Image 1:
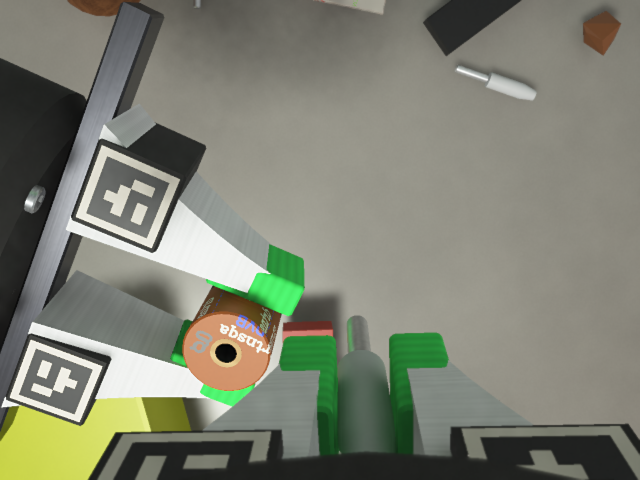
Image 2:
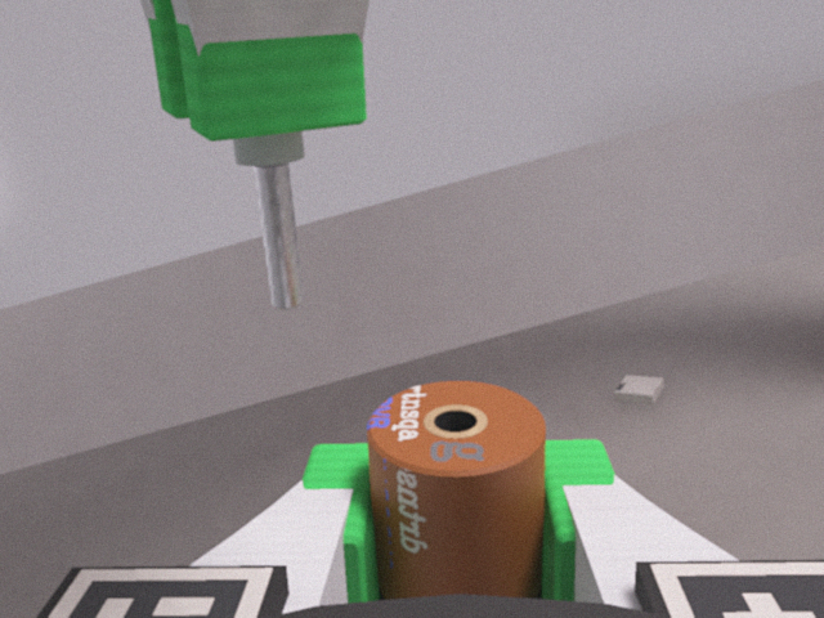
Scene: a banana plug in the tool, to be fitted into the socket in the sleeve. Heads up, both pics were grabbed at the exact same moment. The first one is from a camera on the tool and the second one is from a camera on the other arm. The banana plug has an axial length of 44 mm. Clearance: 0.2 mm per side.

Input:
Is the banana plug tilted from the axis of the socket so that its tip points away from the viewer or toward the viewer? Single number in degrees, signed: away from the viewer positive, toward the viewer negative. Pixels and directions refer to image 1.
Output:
1
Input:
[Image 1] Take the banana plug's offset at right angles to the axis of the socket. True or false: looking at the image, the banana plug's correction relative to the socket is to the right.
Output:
False
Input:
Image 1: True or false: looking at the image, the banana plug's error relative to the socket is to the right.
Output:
True
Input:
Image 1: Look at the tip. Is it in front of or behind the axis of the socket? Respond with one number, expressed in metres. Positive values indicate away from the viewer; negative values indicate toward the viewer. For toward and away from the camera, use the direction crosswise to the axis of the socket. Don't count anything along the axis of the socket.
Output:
-0.0146
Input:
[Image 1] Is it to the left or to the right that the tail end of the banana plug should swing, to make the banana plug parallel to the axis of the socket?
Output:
left
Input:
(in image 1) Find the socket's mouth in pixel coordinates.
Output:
(225, 353)
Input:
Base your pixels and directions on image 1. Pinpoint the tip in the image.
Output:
(356, 323)
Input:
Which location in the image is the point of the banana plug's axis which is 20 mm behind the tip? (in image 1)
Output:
(361, 378)
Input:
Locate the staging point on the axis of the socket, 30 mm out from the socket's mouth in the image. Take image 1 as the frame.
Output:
(189, 444)
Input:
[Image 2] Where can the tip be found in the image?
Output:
(288, 306)
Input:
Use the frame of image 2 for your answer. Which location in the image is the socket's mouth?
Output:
(455, 421)
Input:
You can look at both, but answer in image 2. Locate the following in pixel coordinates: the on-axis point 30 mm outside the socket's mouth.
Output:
(447, 120)
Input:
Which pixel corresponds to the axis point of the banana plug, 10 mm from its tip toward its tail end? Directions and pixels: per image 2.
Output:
(278, 226)
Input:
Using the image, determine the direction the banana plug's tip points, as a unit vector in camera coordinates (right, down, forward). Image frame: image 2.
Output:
[0.06, 0.93, 0.37]
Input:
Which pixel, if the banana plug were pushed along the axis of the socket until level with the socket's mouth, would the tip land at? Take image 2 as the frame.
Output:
(293, 342)
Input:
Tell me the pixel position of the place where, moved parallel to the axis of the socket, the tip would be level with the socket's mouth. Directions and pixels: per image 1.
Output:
(356, 312)
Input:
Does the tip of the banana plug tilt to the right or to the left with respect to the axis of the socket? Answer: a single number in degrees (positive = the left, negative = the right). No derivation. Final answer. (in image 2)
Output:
-1
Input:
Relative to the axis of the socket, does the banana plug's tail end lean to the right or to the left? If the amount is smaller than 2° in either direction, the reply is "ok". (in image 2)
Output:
ok
